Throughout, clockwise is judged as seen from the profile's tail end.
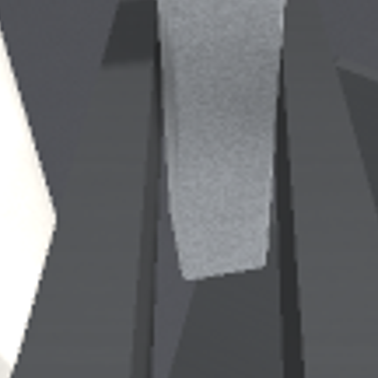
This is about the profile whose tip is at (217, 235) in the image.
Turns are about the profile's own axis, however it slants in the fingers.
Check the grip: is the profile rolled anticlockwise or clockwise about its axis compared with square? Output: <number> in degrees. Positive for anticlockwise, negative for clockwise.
11
